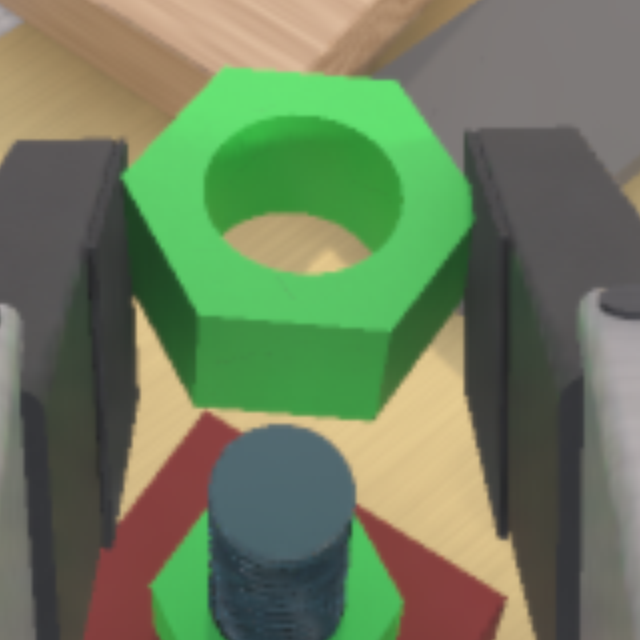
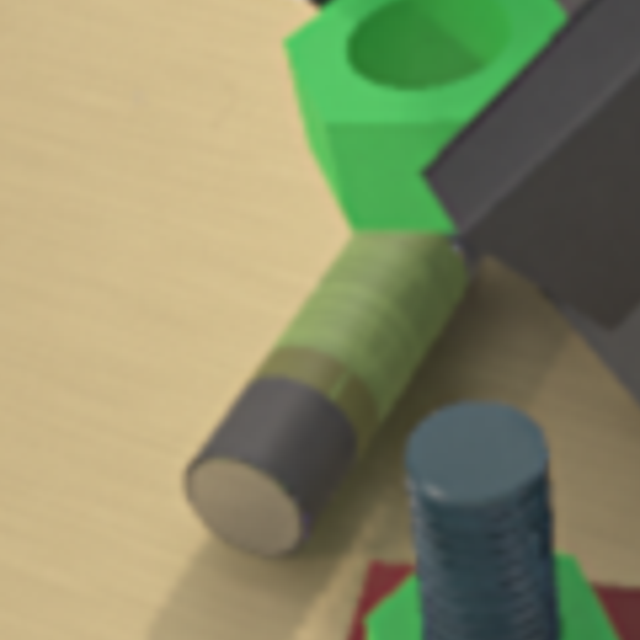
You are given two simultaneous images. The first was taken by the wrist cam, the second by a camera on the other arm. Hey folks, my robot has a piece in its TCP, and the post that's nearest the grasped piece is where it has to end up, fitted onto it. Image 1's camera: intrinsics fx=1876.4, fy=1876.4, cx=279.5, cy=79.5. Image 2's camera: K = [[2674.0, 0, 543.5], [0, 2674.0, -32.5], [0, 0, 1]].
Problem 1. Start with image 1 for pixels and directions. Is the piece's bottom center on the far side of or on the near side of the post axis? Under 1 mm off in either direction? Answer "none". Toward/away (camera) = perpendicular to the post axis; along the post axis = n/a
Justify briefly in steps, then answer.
Image 1: bottom at x=291, y=288, post at x=282, y=489
Image 2: bottom at x=451, y=148, post at x=476, y=448
Let g be the gap along the axis, d the offset away from image 1's camera, and s the offset to the right in image 1
s ≈ 0.0 mm
In image 1 it looks 17.0 mm out along the axis: 0.41 g + 0.91 d = 17.0
In image 2 it looks 29.4 mm out along the axis: 0.71 g - 0.2 d + 0.68 s = 29.4
Solving: g = 41.4 mm, d = 0.0 mm
So: none
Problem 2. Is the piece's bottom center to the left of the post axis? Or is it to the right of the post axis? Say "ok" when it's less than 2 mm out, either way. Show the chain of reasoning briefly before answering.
Bottom at x=291, y=288, post at x=282, y=489
Gap along the axis ≈ 41.4 mm
Pushed straight on, it lands at x=282, y=489
Its miss has a component of 0.0 px left
Scale that way ≈ 9.59 px/mm
Offset = 0.0 / 9.59 = 0.0 mm
So: ok
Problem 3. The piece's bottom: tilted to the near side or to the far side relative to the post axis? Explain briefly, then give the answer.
If it were straight, the piece would be seen about 30° from end-on
It's seen about 35° from end-on
Its rear end leans 35 - 30 = 5° to the far side, so its bottom points to the near side
So: near side
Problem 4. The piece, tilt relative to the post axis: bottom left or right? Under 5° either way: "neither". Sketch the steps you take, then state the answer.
Bottom at x=291, y=288
10 mm back along its center line: x=300, y=218
If it were straight, that would be at x=294, y=226
The difference has a component of 4.8 px right
At about 12.14 px/mm, that's 4.8 / 12.14 = 0.4 mm
Its rear end leans asin(0.4 / 10) = 2° that way, so its bottom points left
So: neither
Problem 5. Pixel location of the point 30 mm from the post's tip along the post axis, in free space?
x=288, y=351
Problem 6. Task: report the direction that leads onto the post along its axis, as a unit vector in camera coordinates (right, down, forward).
[-0.02, 0.59, 0.80]
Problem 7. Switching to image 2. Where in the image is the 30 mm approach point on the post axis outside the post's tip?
x=458, y=236
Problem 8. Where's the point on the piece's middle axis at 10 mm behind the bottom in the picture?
x=434, y=68
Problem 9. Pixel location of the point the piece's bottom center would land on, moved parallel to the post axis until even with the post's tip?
x=476, y=448
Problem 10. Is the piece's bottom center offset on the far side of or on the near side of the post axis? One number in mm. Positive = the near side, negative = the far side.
0.0
